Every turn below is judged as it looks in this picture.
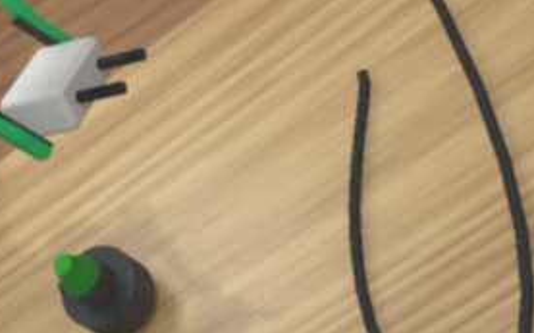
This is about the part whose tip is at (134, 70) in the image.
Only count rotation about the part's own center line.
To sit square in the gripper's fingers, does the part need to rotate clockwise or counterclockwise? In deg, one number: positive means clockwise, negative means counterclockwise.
-19
